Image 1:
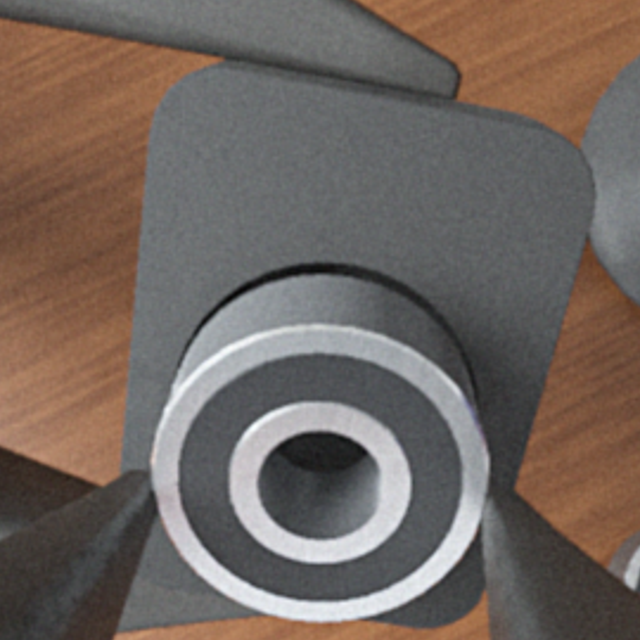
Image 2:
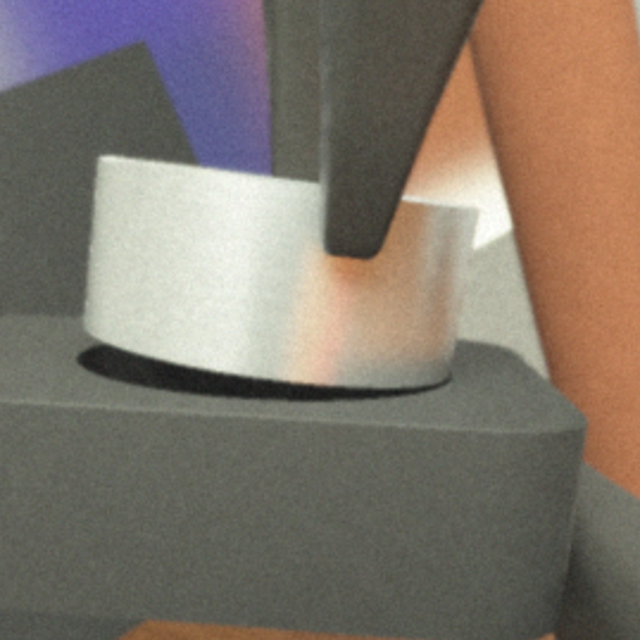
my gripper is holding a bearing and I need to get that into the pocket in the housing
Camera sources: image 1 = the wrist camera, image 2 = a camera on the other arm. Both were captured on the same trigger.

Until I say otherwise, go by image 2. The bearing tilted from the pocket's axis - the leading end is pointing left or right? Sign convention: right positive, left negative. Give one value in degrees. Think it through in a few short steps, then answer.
Leading end at (266, 346)
10 mm back along its center line: (281, 239)
If it were straight, that would be at (272, 238)
The difference has a component of 9.2 px right
At about 10.76 px/mm, that's 9.2 / 10.76 = 0.9 mm
Its rear end leans asin(0.9 / 10) = 5° that way, so its leading end points left
Answer: -5

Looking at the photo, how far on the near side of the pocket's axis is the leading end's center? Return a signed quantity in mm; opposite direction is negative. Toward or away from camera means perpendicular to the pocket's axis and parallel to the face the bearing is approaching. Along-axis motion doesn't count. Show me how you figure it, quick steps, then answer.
Image 2: leading end at (266, 346), pocket at (264, 362)
Image 1: leading end at (323, 423), pocket at (324, 416)
Let g be the gap along the axis, d the offset away from image 2's camera, and s the offset to the right in image 2
s ≈ 0.2 mm
In image 2 it looks 1.6 mm out along the axis: 0.99 g + 0.17 d = 1.6
In image 1 it looks -0.1 mm across the axis (right is positive): 1.0 d - 0.07 s = -0.1
Solving: g = 1.6 mm, d = -0.1 mm
Answer: 0.1

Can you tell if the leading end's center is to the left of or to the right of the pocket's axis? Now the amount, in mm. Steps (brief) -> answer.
Leading end at (266, 346), pocket at (264, 362)
Gap along the axis ≈ 1.6 mm
Pushed straight in, it lands at (266, 362)
Its miss has a component of 2.0 px right
Scale that way ≈ 10.39 px/mm
Offset = 2.0 / 10.39 = 0.2 mm
Answer: right, 0.2 mm

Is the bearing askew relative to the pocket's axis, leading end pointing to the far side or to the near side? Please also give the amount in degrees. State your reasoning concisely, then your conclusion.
If it were straight, the bearing would be seen about 81° from end-on
It's seen about 82° from end-on
Its rear end leans 82 - 81 = 1° to the far side, so its leading end points to the near side
Answer: near side, 1°

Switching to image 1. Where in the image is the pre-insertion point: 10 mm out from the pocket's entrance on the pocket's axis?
(322, 449)

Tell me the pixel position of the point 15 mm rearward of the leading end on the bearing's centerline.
(320, 486)

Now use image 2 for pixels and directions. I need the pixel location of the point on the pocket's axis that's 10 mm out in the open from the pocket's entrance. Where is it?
(269, 256)

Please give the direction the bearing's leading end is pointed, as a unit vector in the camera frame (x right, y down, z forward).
[-0.13, 0.95, 0.28]

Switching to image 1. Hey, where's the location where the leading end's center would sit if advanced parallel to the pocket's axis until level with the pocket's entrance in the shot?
(323, 418)
